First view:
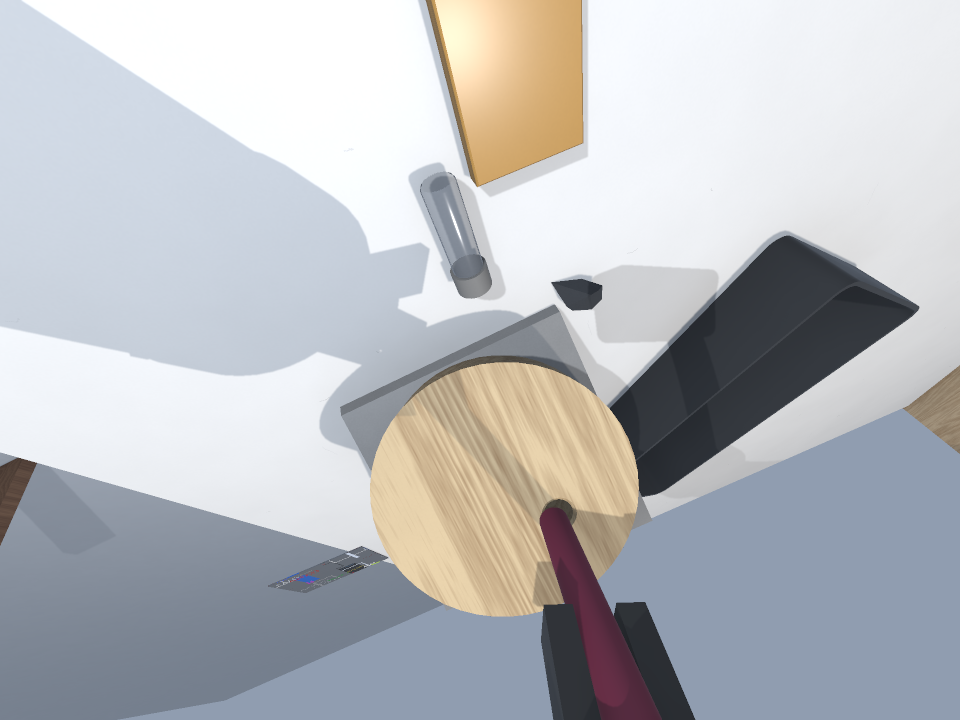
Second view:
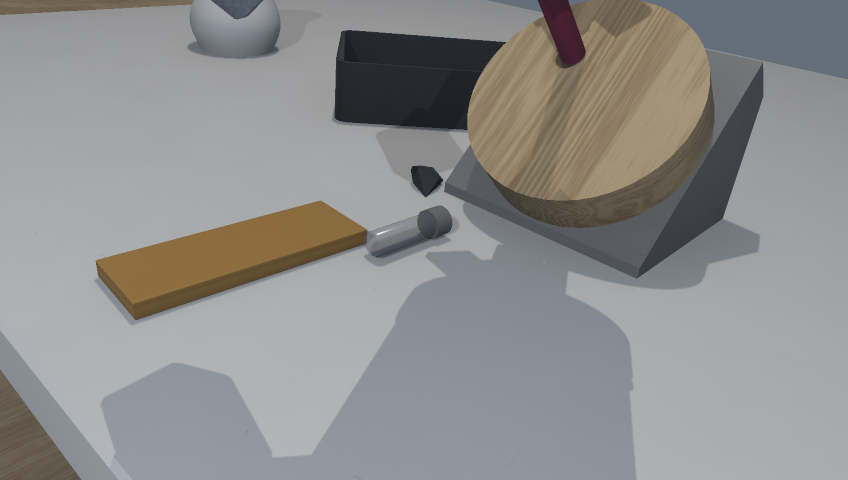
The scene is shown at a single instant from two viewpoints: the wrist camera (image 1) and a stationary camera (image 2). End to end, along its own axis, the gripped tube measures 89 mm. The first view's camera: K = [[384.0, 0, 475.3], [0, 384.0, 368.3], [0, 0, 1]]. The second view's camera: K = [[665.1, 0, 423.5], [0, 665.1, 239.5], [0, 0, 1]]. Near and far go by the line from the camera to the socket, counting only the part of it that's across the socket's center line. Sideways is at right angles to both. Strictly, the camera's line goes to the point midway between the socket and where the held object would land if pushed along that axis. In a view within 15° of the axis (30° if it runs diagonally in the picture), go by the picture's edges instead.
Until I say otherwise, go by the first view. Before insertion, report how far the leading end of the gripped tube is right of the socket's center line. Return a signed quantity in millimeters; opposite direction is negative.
-3.1
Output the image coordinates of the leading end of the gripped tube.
[553, 520]
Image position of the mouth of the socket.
[559, 514]
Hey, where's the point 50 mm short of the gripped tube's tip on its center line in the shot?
[590, 614]
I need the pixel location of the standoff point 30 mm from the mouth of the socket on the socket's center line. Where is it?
[578, 559]
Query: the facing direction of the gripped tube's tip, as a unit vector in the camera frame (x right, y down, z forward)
[0.00, -0.14, 0.99]
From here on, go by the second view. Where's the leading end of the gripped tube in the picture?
[573, 54]
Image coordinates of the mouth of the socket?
[567, 55]
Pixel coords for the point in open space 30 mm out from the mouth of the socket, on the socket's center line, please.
[550, 12]
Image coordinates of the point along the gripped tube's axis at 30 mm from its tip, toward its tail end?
[556, 9]
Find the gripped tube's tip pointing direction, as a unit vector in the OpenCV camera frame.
[0.42, 0.42, 0.81]
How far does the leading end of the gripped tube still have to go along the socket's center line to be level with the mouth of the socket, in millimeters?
1.4 mm
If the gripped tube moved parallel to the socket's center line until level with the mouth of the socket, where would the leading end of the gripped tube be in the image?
[573, 56]
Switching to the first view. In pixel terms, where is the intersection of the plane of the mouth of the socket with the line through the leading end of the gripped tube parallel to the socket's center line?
[553, 519]
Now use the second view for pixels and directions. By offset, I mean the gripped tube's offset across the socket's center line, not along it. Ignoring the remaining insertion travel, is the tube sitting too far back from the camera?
No.
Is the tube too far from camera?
No
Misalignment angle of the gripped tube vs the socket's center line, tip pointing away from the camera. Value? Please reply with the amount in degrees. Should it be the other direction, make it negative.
0
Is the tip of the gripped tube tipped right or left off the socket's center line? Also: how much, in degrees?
0°
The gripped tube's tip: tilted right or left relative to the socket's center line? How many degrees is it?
0°
